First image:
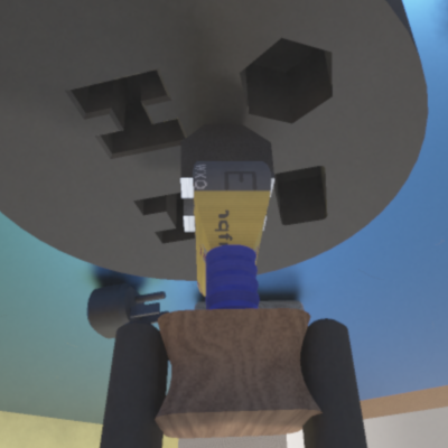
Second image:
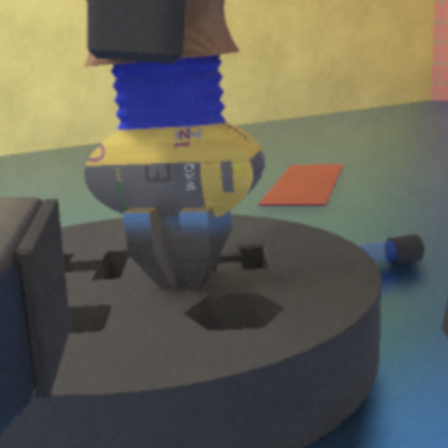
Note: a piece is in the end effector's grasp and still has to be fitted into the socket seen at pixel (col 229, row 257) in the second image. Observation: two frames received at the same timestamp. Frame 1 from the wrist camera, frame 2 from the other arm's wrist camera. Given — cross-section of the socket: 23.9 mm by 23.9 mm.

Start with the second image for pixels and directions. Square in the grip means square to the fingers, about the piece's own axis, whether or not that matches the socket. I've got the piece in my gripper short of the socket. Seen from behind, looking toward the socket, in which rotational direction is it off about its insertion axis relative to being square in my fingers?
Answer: Clockwise
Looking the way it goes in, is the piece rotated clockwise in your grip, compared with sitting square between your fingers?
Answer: Yes
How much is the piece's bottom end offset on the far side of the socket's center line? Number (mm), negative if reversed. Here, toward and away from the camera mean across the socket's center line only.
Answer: -22.8
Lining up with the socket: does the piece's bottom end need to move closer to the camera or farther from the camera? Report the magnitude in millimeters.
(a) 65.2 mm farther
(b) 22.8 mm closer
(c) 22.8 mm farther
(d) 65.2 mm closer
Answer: c
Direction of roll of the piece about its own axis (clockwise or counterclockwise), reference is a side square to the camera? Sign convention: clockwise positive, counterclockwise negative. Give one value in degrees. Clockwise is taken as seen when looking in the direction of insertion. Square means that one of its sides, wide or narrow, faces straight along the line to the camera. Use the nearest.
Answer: +20
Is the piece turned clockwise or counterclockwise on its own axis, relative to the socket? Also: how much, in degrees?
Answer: 16 degrees clockwise
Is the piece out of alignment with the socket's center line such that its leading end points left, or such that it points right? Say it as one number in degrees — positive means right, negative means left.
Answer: +1
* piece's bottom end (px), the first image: [223, 139]
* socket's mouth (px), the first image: [131, 118]
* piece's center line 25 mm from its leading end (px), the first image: [226, 209]
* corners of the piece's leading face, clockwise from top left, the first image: [204, 124], [243, 124], [240, 152], [204, 152]
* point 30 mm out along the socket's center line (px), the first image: [125, 206]
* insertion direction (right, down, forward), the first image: [-0.04, -0.91, 0.41]
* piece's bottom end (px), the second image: [185, 282]
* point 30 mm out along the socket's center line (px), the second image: [223, 166]
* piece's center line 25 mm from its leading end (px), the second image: [177, 199]
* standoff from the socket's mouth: 0.7 mm
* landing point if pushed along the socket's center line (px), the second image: [186, 285]
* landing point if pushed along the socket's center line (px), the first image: [223, 137]
